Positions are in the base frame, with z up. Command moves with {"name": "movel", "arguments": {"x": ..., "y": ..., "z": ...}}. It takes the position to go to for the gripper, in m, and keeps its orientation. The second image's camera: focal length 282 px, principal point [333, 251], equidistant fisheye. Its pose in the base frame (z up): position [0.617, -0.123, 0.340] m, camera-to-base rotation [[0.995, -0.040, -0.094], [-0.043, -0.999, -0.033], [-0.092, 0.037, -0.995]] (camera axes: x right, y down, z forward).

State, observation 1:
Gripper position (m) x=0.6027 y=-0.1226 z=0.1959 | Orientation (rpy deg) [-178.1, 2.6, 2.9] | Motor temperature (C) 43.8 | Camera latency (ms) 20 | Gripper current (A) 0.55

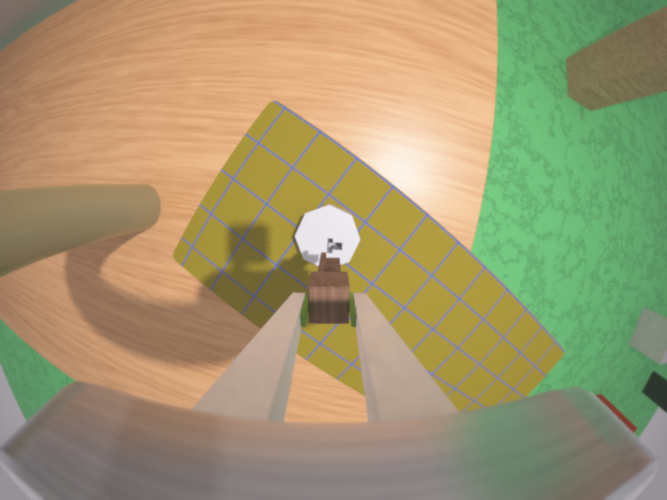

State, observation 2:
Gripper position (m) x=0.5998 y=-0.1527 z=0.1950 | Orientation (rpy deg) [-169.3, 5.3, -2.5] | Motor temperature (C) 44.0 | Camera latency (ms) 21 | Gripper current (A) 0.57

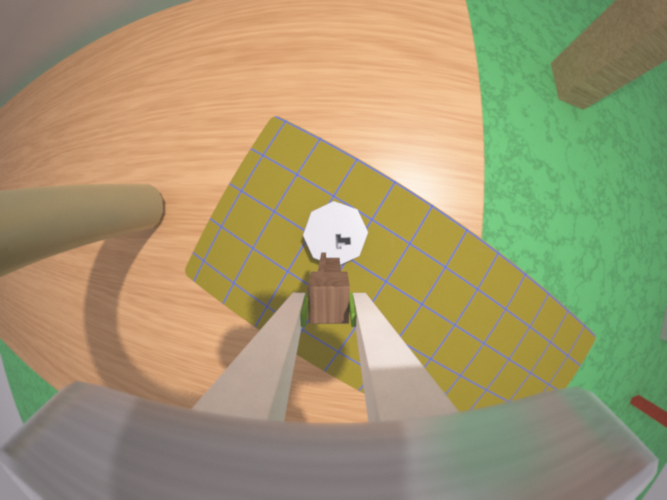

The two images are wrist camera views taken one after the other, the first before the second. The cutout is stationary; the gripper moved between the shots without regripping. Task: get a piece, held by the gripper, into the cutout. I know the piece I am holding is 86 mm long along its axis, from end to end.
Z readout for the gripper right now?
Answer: 0.1950
